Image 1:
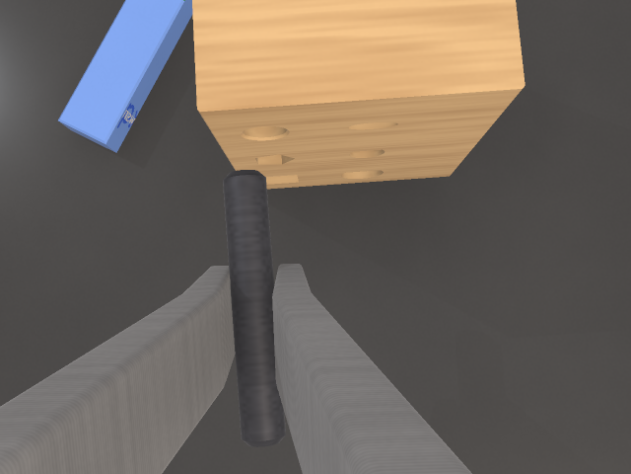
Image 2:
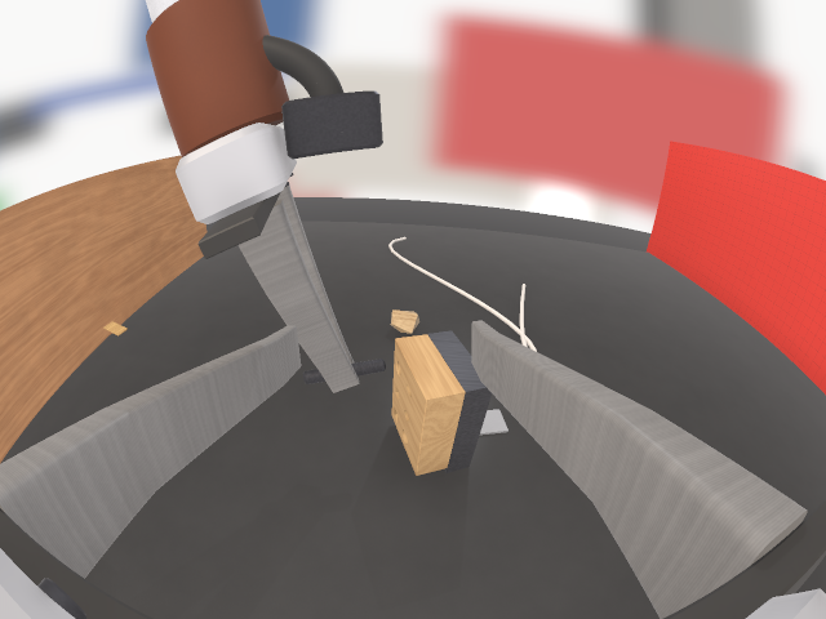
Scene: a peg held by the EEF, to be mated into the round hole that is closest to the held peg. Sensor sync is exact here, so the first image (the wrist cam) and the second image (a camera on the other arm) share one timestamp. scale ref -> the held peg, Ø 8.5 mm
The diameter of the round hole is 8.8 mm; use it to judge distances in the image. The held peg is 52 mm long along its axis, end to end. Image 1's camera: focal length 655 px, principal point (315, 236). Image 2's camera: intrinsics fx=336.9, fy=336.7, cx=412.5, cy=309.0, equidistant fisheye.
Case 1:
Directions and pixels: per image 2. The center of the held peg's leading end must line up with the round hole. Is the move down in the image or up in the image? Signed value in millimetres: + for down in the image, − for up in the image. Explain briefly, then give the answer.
Tip at (384, 364), round hole at (398, 368)
Gap along the axis ≈ 7.9 mm
Pushed straight in, it lands at (396, 362)
Its miss has a component of 5.8 px up in the image
Scale that way ≈ 1.55 px/mm
Offset = 5.8 / 1.55 = 3.7 mm
Final answer: 3.7
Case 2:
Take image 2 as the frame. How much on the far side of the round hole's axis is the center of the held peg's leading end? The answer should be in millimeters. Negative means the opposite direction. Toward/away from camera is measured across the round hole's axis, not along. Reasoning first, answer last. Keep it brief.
Image 2: tip at (384, 364), round hole at (398, 368)
Image 1: tip at (244, 172), round hole at (265, 133)
Let g be the gap along the axis, d the offset away from image 2's camera, and s the offset downward in image 2
s ≈ -3.8 mm
In image 2 it looks 8.4 mm out along the axis: 0.97 g + 0.25 d = 8.4
In image 1 it looks -4.6 mm across the axis (right is positive): -0.71 d + 0.7 s = -4.6
Solving: g = 8.0 mm, d = 2.7 mm
Final answer: 2.7
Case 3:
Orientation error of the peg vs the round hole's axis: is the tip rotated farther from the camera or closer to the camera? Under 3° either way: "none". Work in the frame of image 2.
none
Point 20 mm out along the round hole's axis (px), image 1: (270, 232)
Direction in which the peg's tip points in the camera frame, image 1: [-0.08, -0.99, 0.09]
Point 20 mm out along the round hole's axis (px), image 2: (367, 372)
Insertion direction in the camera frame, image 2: [0.95, -0.10, 0.31]
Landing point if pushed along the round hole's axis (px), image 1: (241, 133)
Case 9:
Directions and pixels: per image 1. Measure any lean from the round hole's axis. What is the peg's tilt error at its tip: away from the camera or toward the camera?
The tip is off by 2° toward the camera.
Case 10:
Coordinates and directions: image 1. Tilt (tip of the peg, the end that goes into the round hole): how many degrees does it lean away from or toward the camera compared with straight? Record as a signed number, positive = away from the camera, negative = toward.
-2°
